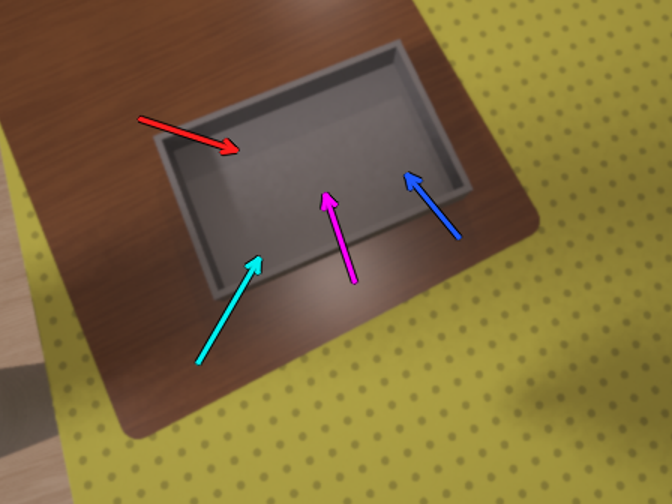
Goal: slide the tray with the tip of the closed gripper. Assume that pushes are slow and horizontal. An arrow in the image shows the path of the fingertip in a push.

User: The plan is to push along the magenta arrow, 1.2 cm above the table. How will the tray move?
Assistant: It slides along with almost no turn.
